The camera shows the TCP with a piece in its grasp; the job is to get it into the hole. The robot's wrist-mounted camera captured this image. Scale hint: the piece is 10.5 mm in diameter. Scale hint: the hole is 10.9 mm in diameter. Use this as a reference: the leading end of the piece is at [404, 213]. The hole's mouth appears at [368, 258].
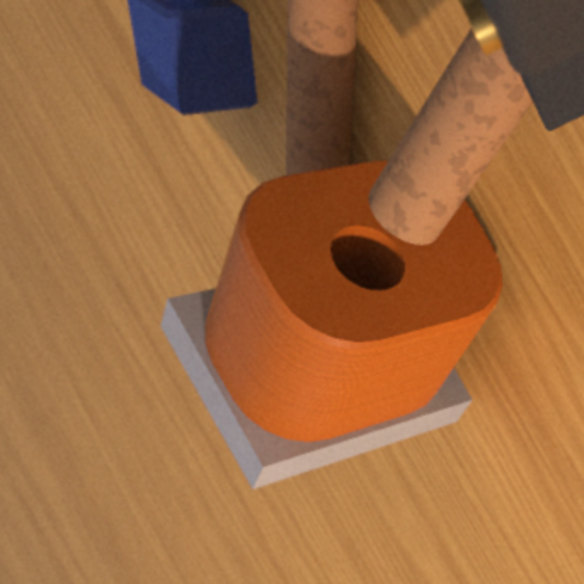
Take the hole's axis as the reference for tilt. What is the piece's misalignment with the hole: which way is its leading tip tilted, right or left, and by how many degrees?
Left, 5 degrees
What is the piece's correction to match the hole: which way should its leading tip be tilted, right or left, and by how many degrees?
Right, 5 degrees
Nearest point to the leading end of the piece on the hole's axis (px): [394, 204]
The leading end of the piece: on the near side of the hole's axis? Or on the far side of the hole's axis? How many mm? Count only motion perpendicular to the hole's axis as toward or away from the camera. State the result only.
Near side, 0.4 mm
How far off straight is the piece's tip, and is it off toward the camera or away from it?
10°, toward the camera
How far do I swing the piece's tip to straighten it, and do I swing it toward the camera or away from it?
10°, away from the camera
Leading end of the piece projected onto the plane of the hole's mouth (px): [378, 266]
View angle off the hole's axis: 38 degrees
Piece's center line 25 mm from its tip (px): [490, 83]
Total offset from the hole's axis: 1.8 mm
